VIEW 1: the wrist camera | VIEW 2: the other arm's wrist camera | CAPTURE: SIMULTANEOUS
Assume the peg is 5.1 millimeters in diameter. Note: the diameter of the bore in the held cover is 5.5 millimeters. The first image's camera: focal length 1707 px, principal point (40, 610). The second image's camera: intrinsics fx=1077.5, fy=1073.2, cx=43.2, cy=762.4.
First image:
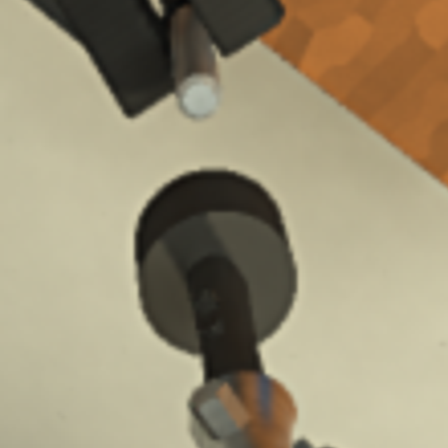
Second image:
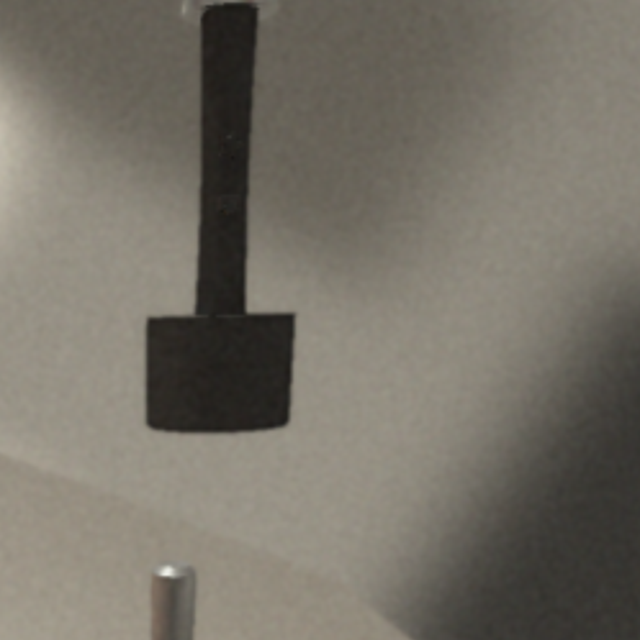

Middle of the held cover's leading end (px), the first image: (209, 239)
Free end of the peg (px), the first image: (199, 99)
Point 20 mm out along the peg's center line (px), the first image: (208, 167)
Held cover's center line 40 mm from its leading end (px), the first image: (243, 425)
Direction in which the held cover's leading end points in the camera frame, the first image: [0.00, -0.58, 0.81]
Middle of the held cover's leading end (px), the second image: (216, 425)
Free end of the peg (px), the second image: (174, 563)
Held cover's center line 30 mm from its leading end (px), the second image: (226, 119)
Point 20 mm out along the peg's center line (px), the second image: (181, 372)
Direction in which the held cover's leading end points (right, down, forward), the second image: [0.03, 0.92, 0.40]
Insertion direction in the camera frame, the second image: [0.01, 0.91, 0.41]
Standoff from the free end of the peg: 13.6 mm
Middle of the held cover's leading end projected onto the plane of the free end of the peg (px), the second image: (210, 544)
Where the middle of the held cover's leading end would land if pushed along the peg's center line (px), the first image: (202, 191)

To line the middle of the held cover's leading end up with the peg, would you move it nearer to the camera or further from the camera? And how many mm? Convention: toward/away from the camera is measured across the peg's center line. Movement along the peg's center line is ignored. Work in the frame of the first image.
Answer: Nearer, 10.5 mm

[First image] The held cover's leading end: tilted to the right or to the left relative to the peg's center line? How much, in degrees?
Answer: Left, 1°

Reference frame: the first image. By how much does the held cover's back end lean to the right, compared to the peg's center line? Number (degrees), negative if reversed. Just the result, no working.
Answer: +1

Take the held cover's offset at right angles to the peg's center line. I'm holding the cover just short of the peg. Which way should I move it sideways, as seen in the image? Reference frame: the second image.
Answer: Left.

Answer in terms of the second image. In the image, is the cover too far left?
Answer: No
